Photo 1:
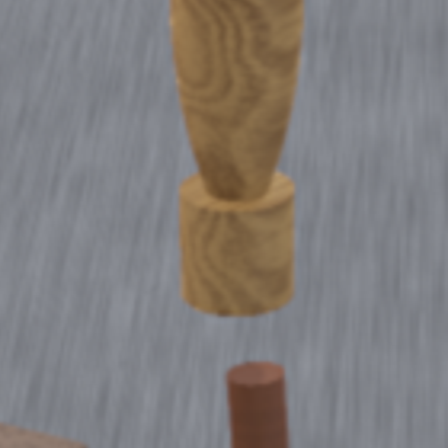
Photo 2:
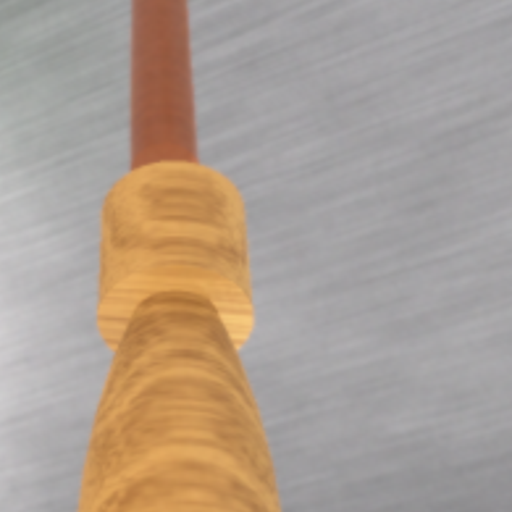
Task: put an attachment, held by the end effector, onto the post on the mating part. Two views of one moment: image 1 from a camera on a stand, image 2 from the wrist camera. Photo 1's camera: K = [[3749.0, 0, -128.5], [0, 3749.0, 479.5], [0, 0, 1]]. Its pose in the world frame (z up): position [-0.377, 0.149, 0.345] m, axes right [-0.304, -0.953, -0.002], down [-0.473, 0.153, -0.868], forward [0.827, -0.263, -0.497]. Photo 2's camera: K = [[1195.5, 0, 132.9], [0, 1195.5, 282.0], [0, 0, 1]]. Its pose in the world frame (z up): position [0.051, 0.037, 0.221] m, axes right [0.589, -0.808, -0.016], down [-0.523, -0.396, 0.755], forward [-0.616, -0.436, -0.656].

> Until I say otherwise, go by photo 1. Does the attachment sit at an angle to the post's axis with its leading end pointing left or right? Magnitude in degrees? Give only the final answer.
Left, 4 deg
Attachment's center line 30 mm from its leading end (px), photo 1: [237, 56]
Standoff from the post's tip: 0.0096 m
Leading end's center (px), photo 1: [237, 294]
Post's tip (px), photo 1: [255, 373]
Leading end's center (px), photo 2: [173, 214]
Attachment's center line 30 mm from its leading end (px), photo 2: [178, 479]
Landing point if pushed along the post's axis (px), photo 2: [170, 155]
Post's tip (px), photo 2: [164, 172]

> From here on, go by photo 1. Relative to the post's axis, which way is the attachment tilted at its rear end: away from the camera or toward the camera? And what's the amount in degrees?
Toward, 3 deg

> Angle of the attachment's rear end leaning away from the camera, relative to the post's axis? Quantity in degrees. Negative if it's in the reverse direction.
-3
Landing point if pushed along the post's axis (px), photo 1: [242, 368]
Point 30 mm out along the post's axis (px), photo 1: [238, 135]
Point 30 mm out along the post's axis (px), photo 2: [171, 386]
